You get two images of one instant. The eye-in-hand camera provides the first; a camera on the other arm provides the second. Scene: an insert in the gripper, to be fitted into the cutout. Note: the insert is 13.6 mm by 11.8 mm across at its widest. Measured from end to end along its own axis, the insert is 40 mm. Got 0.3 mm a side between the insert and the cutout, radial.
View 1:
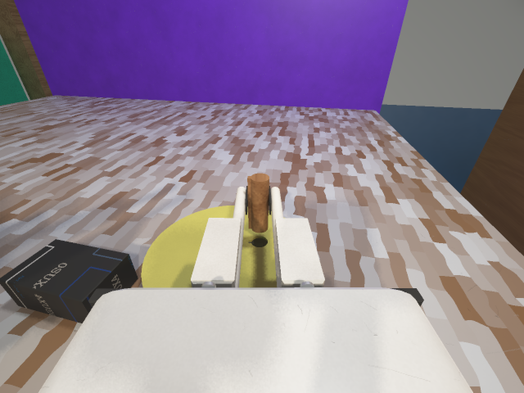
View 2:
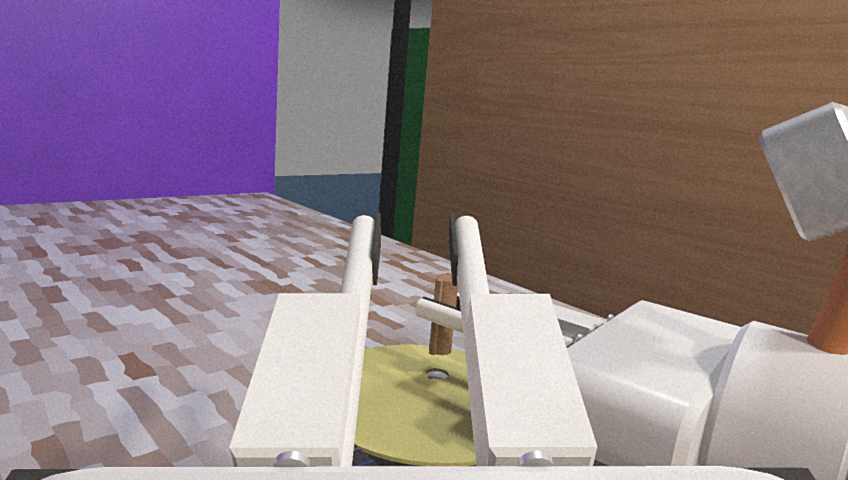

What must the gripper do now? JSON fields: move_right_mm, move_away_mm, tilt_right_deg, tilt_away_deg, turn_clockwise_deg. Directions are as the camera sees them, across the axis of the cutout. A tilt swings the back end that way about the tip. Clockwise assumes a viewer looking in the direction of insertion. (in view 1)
{"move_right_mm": 0.0, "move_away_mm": 0.2, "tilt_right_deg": 0, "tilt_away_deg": 0, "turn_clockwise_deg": 0}
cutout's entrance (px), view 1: (259, 241)
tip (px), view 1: (259, 227)
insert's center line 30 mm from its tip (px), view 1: (259, 190)
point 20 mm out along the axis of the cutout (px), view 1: (259, 219)
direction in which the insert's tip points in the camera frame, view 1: [-0.01, 0.85, 0.52]
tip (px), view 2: (439, 350)
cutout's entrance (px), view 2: (437, 373)
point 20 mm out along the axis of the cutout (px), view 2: (440, 338)
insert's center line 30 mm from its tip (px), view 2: (445, 295)
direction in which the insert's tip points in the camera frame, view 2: [-0.09, 0.97, 0.24]
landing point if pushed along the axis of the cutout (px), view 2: (437, 373)
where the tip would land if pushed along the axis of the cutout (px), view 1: (259, 241)
